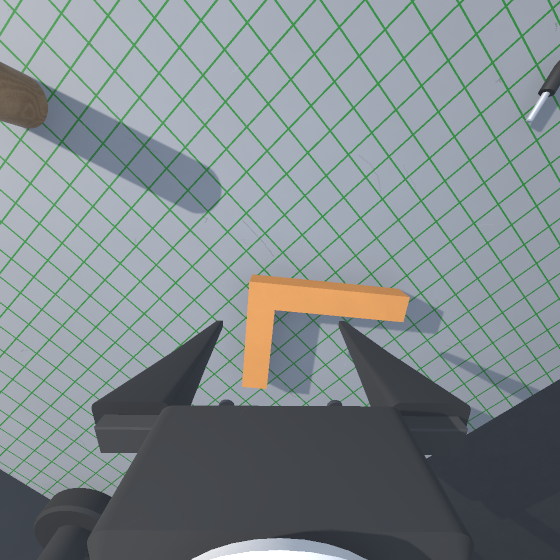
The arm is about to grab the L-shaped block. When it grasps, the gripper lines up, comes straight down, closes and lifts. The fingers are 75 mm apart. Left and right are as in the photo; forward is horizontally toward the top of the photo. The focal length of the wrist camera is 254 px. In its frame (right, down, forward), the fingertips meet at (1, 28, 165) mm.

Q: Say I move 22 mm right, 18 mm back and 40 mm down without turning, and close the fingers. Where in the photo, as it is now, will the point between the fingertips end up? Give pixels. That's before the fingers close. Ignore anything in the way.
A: (307, 320)

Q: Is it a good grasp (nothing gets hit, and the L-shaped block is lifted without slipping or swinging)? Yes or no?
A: No
